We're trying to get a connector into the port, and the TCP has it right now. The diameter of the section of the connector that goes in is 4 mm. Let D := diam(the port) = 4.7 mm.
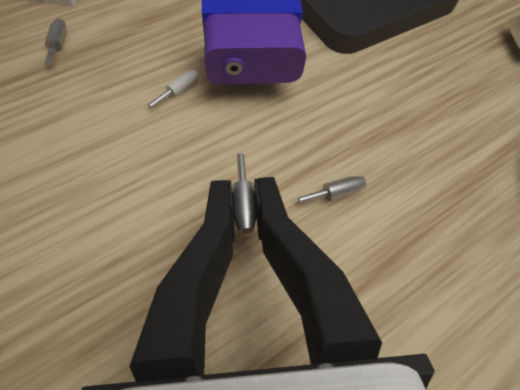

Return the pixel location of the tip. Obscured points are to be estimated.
(240, 154)

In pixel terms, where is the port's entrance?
(234, 68)

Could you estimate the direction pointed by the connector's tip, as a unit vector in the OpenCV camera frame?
[-0.09, -0.89, 0.45]

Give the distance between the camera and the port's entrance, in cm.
22.2 cm

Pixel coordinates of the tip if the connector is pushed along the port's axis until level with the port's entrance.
(234, 69)

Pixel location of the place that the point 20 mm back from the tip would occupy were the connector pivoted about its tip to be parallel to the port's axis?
(243, 189)

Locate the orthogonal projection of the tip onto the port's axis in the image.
(240, 154)
